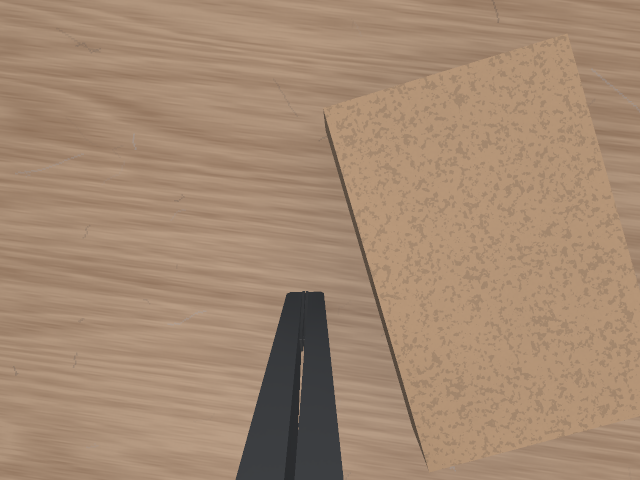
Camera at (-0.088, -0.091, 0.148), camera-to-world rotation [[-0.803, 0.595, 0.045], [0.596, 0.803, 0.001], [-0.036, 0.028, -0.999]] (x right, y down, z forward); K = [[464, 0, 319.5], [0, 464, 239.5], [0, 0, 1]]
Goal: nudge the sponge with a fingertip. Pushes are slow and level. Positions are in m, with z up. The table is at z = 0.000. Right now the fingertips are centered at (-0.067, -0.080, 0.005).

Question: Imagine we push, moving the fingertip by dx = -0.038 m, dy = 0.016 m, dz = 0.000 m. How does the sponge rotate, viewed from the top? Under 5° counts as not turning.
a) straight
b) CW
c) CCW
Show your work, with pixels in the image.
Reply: The push goes from (305, 296) to (437, 265).
In the image, it goes mostly right.
The center of mass is at (480, 253). Projected to the push's height, it's at (471, 252).
The push's line passes through the center of mass.
Pushing right, through the center of mass, slides it with almost no turn.
Answer: a
